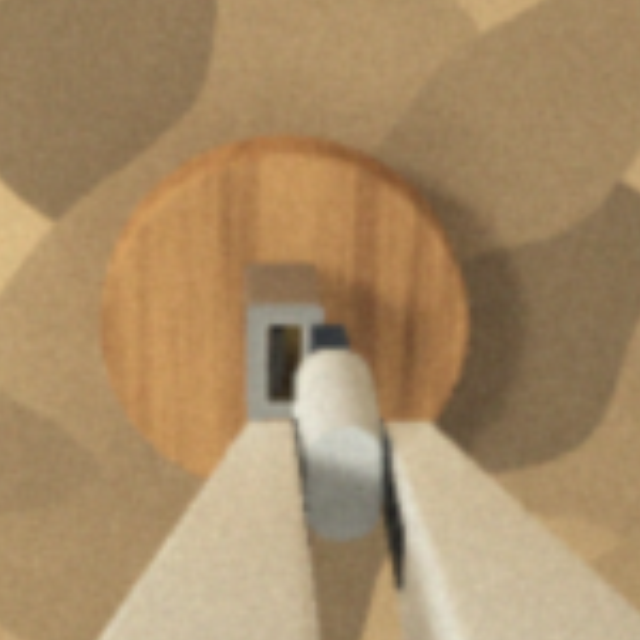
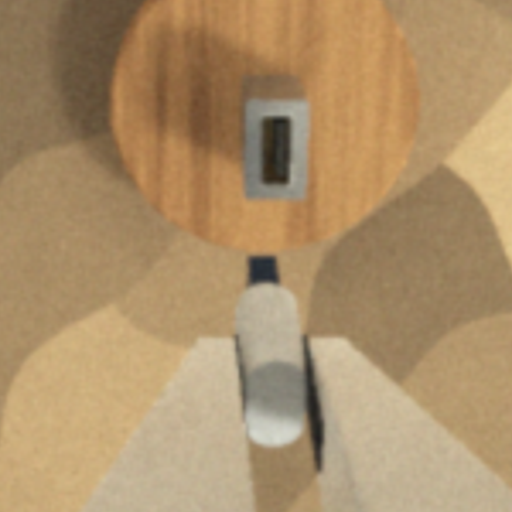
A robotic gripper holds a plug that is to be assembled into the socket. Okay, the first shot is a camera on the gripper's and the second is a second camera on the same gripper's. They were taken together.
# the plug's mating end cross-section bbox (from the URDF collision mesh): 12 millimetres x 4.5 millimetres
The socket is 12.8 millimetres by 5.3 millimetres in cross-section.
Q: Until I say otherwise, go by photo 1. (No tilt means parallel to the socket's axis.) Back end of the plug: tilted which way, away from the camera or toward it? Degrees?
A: Toward the camera, 2.8°

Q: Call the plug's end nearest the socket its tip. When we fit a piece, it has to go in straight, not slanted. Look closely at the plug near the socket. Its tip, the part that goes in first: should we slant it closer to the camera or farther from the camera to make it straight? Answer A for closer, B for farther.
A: A

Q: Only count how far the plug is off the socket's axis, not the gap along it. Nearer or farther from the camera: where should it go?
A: farther

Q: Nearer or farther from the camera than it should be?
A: nearer

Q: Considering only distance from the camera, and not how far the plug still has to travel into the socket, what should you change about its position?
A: Move it farther from the camera

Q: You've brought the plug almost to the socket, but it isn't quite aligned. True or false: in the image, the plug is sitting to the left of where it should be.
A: False

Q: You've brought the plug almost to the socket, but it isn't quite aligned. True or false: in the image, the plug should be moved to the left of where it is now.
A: True
